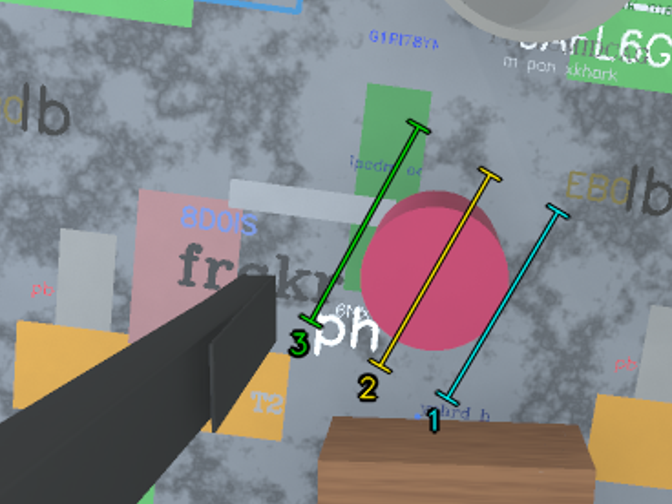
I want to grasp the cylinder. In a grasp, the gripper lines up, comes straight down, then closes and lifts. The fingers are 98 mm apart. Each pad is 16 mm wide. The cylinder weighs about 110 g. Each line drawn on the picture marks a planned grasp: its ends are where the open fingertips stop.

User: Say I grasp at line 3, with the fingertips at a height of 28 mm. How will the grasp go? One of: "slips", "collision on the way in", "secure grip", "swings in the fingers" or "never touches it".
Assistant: slips
